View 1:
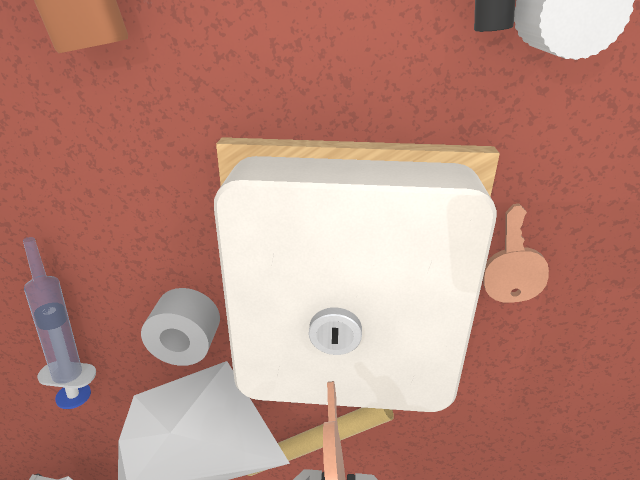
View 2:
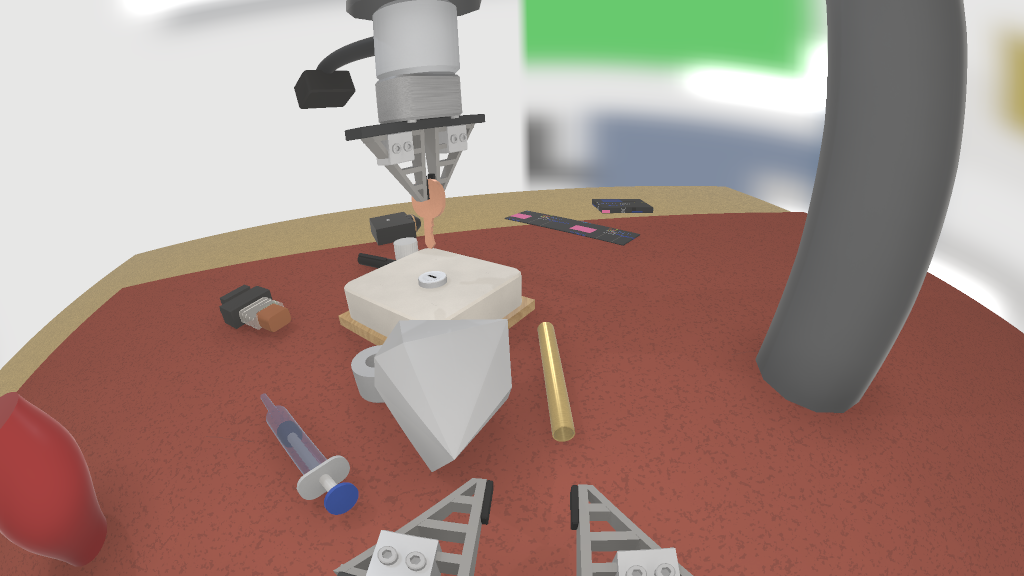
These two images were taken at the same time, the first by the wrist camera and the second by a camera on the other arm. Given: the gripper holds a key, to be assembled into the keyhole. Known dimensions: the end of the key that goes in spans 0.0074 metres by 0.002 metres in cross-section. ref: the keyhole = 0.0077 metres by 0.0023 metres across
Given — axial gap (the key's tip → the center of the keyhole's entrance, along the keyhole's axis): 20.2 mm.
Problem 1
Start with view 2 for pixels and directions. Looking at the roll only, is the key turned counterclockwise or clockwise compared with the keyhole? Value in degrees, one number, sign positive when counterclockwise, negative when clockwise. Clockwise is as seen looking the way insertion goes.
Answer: 9

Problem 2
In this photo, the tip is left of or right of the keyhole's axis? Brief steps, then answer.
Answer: Tip at (431, 248), keyhole at (432, 276)
Gap along the axis ≈ 20.2 mm
Pushed straight in, it lands at (434, 277)
Its miss has a component of 2.2 px right
Scale that way ≈ 1.51 px/mm
Offset = 2.2 / 1.51 = 1.5 mm
So: Right

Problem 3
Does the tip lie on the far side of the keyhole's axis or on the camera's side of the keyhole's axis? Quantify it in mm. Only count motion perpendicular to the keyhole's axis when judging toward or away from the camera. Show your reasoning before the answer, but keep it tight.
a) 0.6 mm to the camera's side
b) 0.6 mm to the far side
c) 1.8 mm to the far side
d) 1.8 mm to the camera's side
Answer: View 2: tip at (431, 248), keyhole at (432, 276)
View 1: tip at (331, 383), keyhole at (335, 335)
Let g be the gap along the axis, d the offset away from view 2's camera, and s the offset to the right in view 2
s ≈ 1.5 mm
In view 2 it looks 17.9 mm out along the axis: 0.92 g + 0.4 d = 17.9
In view 1 it looks 15.1 mm out along the axis: 0.66 g - 0.58 d + 0.47 s = 15.1
Solving: g = 20.2 mm, d = -1.8 mm
So: d

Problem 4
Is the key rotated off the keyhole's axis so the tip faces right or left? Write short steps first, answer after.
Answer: Tip at (431, 248)
20 mm back along its center line: (429, 217)
If it were straight, that would be at (427, 218)
The difference has a component of 1.3 px right
At about 1.61 px/mm, that's 1.3 / 1.61 = 0.8 mm
Its back end leans asin(0.8 / 20) = 2° that way, so its tip points left
So: Left

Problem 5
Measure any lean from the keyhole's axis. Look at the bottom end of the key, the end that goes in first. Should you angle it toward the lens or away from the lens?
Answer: away

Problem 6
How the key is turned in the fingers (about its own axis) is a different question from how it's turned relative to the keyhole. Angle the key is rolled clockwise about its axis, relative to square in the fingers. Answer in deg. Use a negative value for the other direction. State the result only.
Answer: -9
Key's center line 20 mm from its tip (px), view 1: (334, 436)
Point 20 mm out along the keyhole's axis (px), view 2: (428, 248)
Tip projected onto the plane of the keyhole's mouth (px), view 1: (334, 340)
